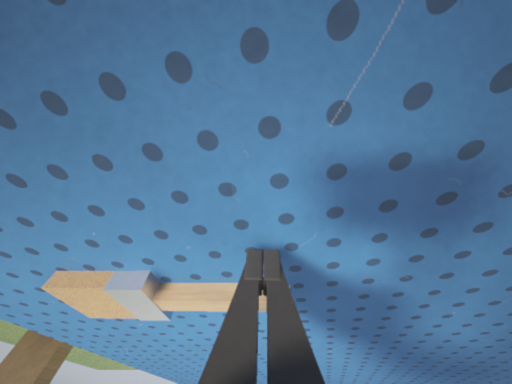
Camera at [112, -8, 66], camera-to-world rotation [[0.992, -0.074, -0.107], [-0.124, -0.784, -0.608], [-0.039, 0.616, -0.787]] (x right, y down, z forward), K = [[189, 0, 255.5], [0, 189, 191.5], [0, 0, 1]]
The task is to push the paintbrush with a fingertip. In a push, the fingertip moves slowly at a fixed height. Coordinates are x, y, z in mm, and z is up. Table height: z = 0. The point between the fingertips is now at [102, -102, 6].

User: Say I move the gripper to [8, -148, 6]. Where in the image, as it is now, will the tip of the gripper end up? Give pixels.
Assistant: [146, 297]

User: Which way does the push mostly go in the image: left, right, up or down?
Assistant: left

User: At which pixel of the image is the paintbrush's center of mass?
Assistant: [154, 297]

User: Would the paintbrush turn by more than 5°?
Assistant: No
